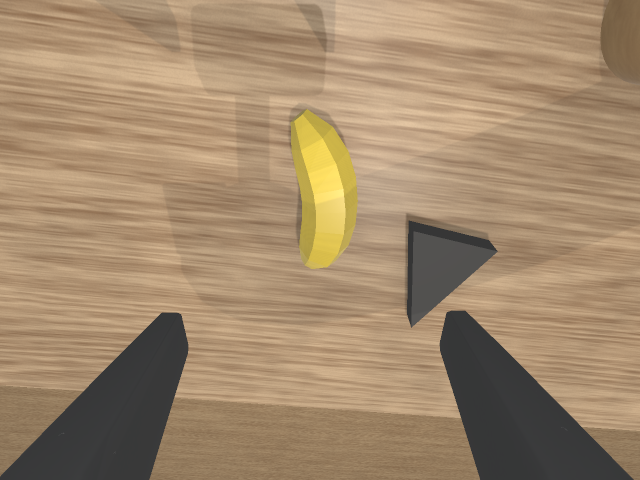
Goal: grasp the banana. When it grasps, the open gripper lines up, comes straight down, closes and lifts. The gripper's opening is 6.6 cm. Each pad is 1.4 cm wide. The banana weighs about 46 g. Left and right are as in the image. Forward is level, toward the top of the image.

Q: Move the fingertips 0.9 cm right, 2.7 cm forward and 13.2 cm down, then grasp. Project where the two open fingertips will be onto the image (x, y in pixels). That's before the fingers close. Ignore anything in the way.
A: (267, 111) and (393, 111)

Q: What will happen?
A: It slips out as the fingers close.

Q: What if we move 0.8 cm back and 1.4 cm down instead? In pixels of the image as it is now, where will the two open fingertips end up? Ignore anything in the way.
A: (203, 316) and (425, 314)

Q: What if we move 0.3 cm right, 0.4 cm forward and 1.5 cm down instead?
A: (209, 283) and (440, 282)

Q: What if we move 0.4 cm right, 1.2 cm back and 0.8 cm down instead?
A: (216, 342) and (443, 340)

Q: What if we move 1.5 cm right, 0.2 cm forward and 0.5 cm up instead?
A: (240, 337) and (512, 335)
